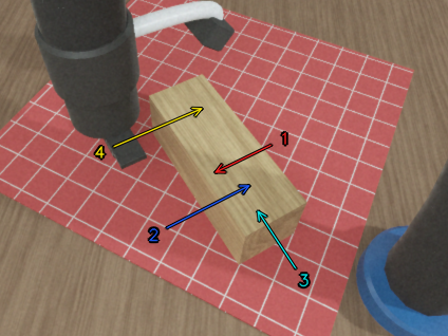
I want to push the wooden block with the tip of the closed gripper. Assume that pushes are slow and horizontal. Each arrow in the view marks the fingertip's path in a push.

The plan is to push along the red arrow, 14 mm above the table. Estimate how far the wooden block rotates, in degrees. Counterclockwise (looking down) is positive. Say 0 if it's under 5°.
0
